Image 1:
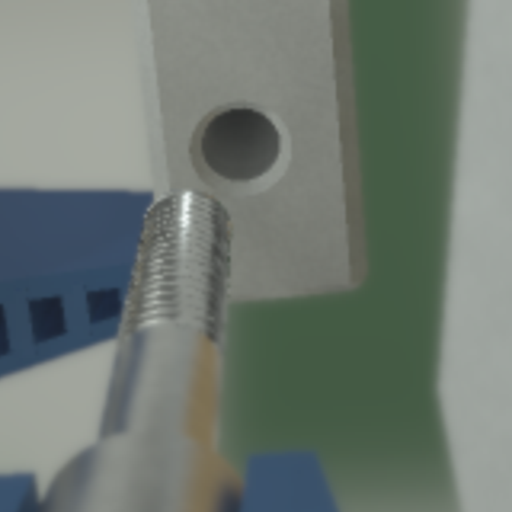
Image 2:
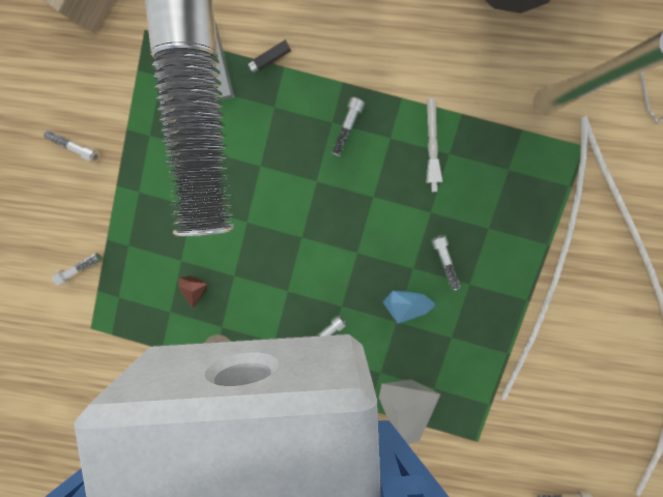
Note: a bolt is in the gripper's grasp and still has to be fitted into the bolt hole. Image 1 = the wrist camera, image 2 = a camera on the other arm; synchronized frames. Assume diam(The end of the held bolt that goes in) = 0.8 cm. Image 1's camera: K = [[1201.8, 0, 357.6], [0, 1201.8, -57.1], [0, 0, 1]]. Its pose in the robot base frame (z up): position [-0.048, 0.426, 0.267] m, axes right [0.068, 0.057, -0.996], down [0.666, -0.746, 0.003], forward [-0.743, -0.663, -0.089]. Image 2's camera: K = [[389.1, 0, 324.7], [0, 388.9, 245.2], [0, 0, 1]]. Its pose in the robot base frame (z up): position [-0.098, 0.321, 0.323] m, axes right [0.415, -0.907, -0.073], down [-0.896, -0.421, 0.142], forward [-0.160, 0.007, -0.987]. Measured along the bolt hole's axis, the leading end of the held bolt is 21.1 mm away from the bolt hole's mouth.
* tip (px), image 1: (187, 227)
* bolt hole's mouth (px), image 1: (240, 149)
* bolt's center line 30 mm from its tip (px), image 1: (157, 446)
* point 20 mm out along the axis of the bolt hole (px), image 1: (236, 239)
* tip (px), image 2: (204, 232)
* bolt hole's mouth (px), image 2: (242, 367)
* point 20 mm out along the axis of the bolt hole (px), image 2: (229, 235)
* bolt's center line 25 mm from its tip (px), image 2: (182, 27)
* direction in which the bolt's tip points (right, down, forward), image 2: [0.06, 0.99, 0.15]
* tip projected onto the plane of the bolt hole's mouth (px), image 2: (220, 382)
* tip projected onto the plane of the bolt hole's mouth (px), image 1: (200, 133)
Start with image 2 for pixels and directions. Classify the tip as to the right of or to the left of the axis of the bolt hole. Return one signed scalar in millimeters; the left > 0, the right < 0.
+3.2
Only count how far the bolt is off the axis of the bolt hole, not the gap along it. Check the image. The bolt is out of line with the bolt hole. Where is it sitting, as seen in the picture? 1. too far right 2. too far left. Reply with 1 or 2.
2
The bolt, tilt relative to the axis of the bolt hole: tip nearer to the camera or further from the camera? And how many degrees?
0 degrees
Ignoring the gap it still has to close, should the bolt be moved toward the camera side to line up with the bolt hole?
No
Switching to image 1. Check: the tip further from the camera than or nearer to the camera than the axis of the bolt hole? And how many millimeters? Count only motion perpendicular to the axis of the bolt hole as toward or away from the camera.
nearer, 1.4 mm
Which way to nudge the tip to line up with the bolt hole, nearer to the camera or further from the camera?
further
